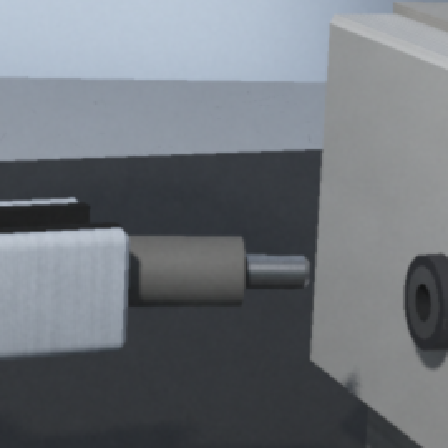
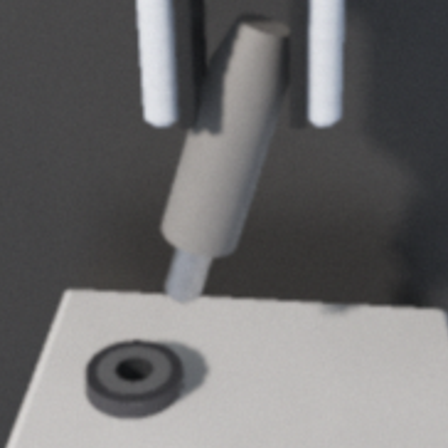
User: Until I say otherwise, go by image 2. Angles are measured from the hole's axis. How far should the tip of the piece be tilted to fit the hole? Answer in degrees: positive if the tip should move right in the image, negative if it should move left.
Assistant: +12.9°

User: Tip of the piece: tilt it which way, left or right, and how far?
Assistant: 12.9° to the right

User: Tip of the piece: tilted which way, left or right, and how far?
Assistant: 12.9° to the left

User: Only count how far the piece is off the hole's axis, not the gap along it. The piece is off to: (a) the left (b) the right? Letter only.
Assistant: b

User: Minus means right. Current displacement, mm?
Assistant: -7.0 mm

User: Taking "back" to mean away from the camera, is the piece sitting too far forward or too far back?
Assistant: too far forward
